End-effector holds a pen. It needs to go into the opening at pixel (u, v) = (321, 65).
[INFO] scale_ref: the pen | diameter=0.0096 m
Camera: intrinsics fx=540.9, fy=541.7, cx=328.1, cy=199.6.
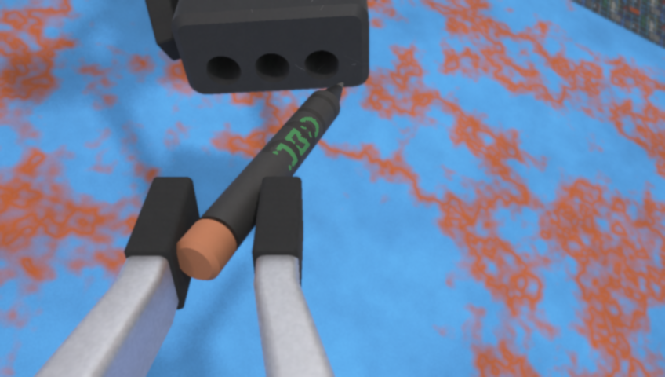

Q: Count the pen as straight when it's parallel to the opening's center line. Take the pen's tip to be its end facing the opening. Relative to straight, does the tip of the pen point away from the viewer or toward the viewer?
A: away
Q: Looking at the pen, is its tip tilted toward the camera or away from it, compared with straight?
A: away
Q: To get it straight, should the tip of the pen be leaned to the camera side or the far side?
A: Lean it 14.6° to the camera side.
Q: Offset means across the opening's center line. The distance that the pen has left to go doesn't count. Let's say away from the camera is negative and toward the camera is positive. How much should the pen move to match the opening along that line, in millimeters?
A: -0.8 mm
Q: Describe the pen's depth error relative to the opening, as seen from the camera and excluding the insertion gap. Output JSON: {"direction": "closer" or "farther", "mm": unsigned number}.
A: {"direction": "closer", "mm": 0.8}
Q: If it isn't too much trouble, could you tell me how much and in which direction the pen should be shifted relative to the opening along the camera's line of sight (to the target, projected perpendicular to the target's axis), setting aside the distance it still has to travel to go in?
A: 0.8 mm away from the camera
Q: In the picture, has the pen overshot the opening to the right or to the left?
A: It has overshot to the right.
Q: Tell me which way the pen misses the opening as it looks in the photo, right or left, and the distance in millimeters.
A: Right, 6.3 millimeters
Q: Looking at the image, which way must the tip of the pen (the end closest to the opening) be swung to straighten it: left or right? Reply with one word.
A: left
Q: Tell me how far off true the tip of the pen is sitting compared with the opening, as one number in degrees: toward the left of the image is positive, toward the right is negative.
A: -19.8°
